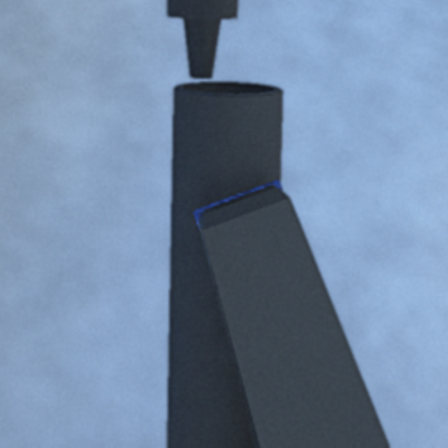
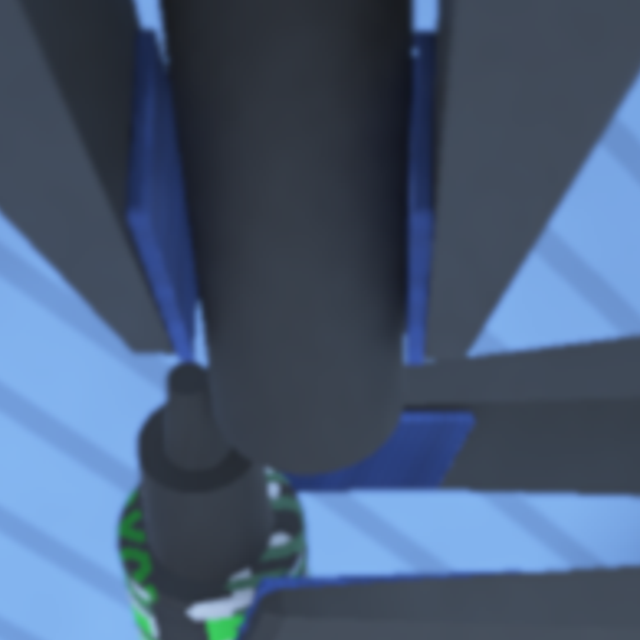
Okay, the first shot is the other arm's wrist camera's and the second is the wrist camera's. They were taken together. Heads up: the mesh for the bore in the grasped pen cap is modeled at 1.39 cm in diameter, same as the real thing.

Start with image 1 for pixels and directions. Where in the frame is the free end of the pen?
(200, 78)
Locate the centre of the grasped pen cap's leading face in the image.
(228, 87)
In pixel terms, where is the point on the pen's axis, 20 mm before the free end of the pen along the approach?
(198, 198)
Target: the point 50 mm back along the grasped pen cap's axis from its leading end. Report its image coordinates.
(220, 407)
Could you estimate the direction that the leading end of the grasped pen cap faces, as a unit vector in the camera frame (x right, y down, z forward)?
[0.02, -1.00, -0.07]
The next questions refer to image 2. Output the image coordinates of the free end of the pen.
(187, 377)
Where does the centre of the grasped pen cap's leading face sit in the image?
(308, 397)
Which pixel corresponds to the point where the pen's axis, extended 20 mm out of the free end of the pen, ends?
(163, 220)
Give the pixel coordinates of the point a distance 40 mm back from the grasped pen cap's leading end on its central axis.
(289, 36)
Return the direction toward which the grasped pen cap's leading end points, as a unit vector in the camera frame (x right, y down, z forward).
[0.02, 0.54, 0.84]
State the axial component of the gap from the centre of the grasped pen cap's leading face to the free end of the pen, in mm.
0 mm
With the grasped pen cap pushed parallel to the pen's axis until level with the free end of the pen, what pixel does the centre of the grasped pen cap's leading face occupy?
(308, 398)
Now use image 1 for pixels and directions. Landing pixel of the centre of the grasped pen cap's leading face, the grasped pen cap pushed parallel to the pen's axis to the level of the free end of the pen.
(228, 86)
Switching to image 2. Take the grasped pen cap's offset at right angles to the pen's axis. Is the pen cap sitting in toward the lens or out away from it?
in
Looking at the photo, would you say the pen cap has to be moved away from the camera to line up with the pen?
Yes
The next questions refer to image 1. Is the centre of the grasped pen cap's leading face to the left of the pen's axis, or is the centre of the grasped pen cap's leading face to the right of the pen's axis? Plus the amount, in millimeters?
right, 4 mm
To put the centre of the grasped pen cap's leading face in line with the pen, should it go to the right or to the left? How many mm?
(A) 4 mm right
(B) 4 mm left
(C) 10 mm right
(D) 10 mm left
B
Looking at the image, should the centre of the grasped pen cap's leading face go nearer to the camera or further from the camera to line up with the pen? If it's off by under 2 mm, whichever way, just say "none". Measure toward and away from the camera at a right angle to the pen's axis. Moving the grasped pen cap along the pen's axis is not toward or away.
further
